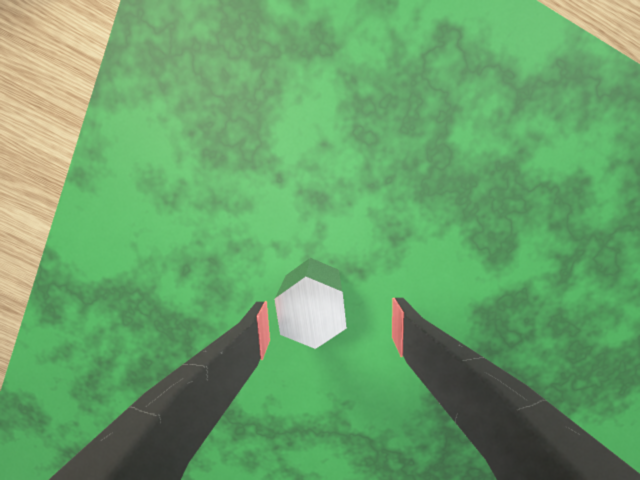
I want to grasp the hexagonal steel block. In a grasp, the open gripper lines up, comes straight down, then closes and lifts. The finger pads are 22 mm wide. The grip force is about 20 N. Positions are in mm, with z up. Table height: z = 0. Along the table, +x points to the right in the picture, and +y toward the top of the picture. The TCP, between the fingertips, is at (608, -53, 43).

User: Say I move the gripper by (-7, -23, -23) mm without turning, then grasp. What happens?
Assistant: It slips out as the fingers close.

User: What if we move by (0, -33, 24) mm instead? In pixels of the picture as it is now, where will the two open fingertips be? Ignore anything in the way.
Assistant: (259, 414) and (401, 412)

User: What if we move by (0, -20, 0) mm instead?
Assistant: (269, 356) and (390, 353)
